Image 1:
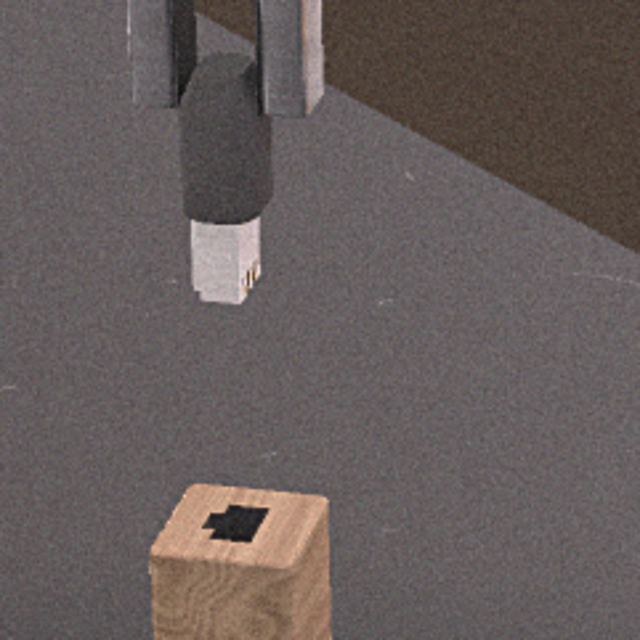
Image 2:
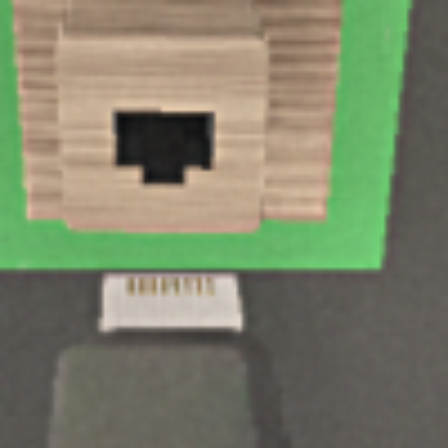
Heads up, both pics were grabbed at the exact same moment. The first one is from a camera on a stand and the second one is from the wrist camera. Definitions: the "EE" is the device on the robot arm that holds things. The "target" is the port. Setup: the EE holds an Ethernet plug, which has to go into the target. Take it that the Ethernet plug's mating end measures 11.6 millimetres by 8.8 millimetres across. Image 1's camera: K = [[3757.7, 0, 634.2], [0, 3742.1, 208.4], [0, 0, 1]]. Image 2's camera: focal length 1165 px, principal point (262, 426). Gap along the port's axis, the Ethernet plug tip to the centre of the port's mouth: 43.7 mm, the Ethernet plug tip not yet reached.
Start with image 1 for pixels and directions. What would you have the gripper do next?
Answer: It's lined up and straight, so slide it straight in.

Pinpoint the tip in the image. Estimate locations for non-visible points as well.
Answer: (230, 288)

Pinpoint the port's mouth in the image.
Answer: (239, 523)

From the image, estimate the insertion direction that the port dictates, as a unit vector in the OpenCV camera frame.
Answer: [-0.01, 0.91, 0.41]

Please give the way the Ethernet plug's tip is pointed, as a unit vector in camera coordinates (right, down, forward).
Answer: [-0.02, 0.91, 0.41]

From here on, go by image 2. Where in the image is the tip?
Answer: (170, 307)

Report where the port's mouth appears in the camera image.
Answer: (163, 140)

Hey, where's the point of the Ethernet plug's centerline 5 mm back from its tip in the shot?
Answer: (171, 334)

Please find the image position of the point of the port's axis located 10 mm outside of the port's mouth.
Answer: (165, 170)

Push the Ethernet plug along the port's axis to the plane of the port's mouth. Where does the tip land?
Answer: (163, 140)

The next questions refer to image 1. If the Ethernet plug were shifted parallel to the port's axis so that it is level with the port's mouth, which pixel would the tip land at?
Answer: (239, 523)
